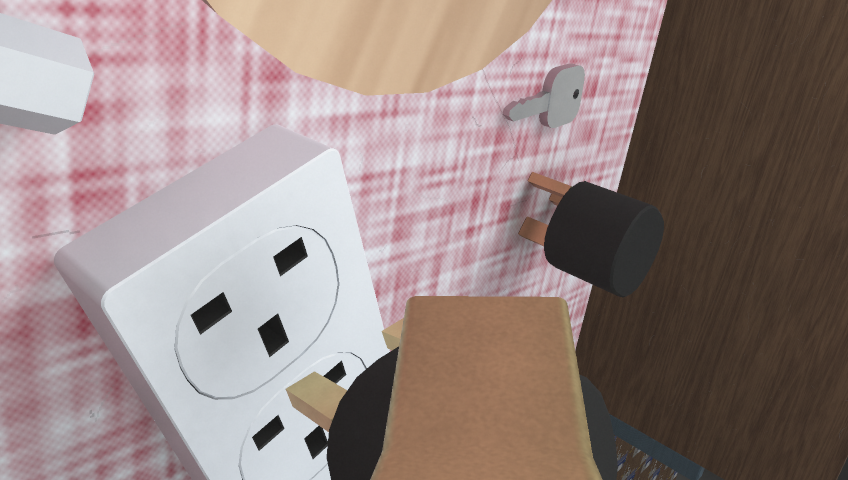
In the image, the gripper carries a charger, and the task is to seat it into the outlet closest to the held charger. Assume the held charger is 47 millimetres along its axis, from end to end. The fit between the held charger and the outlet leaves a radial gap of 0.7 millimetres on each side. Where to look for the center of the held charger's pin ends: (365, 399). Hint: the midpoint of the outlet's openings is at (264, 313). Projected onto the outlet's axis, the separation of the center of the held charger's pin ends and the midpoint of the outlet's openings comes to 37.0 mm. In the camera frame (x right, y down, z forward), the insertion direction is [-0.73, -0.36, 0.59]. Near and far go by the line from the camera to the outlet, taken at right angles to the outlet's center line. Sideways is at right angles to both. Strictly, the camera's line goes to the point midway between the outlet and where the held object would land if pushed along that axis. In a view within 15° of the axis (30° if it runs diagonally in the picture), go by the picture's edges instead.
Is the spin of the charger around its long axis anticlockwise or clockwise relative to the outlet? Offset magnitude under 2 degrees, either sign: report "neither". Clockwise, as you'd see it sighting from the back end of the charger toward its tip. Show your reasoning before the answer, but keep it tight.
Across its tip, its midline runs from (304, 439) to (420, 363)
Matched to the outlet, that would run from (308, 446) to (417, 356)
So it's rolled about 7° clockwise
So: clockwise

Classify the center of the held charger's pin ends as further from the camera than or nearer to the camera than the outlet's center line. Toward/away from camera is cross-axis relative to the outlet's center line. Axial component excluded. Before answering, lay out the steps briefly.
Tip at (365, 399), outlet at (264, 313)
Gap along the axis ≈ 37.0 mm
Pushed straight in, it lands at (256, 319)
Its miss has a component of 2.9 px nearer to the camera
Scale that way ≈ 3.04 px/mm
Offset = 2.9 / 3.04 = 1.0 mm
So: nearer

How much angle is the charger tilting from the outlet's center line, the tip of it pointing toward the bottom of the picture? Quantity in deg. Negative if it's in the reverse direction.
4

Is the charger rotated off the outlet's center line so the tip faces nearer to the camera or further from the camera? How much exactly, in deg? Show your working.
If it were straight, the charger would be seen about 57° from end-on
It's seen about 37° from end-on
Its back end leans 57 - 37 = 20° nearer to the camera, so its tip points further from the camera
So: further, 20 degrees

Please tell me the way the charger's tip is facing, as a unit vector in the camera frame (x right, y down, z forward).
[-0.58, -0.11, 0.80]

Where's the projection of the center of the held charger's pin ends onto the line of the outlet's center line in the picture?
(374, 391)
